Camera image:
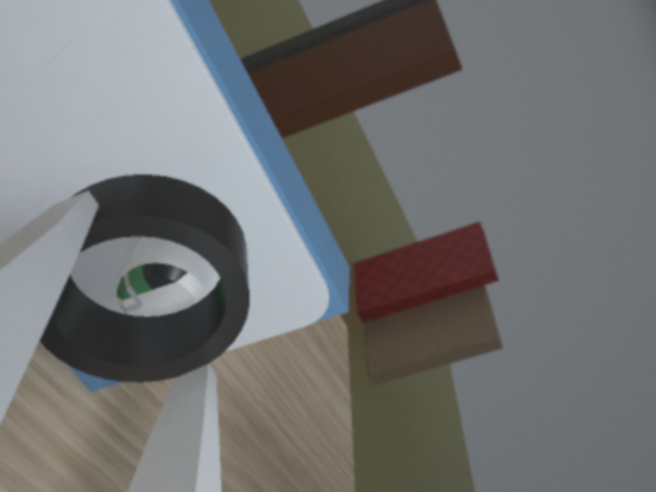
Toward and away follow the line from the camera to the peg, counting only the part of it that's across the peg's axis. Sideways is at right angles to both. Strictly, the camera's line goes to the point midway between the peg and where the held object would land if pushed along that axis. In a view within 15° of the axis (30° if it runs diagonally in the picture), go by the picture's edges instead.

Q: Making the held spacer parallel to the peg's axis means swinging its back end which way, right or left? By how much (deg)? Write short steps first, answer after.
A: Leading end at x=147, y=257
10 mm back along its center line: x=141, y=295
If it were straight, that would be at x=130, y=295
The difference has a component of 10.3 px right
At about 6.12 px/mm, that's 10.3 / 6.12 = 1.7 mm
Its back end leans asin(1.7 / 10) = 10° that way, so its leading end points left
=> left, 10°
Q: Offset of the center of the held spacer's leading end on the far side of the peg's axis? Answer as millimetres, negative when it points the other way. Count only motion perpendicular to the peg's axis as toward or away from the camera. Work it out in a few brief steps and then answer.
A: Leading end at x=147, y=257, peg at x=160, y=305
Gap along the axis ≈ 12.5 mm
Pushed straight on, it lands at x=164, y=218
Its miss has a component of 84.1 px towards the camera
Scale that way ≈ 3.85 px/mm
Offset = 84.1 / 3.85 = 21.8 mm
=> -21.8
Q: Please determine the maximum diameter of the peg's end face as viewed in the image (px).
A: 74 px
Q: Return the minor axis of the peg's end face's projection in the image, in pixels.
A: 55 px
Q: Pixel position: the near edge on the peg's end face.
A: x=171, y=279
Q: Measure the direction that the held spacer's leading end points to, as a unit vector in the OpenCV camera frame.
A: [-0.14, -0.48, 0.87]
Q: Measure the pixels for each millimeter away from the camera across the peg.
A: 3.6
